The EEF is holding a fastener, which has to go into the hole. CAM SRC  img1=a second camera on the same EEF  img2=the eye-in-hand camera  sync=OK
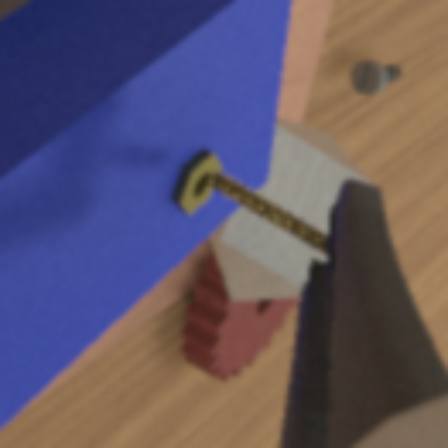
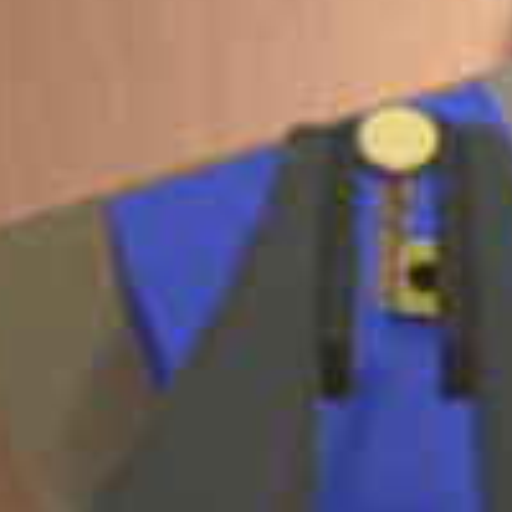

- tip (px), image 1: (213, 177)
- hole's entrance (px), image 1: (201, 184)
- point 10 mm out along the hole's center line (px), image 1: (257, 214)
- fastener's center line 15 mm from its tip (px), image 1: (298, 228)
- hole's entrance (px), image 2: (426, 276)
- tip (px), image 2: (385, 296)
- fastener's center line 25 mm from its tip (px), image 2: (397, 142)
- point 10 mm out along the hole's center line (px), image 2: (427, 219)
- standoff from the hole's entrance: 3.9 mm
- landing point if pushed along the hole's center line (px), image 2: (385, 317)
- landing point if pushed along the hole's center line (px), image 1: (191, 166)
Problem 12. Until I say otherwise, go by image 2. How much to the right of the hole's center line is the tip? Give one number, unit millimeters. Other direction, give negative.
-4.2
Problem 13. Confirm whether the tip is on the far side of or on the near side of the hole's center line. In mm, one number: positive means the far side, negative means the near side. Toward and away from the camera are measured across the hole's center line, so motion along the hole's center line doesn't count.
-5.2
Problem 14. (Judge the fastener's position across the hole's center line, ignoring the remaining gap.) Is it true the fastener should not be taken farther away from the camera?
No
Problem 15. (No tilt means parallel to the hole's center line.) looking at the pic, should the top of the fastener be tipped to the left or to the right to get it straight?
left
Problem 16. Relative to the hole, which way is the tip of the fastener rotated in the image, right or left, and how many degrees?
Left, 2.6 degrees
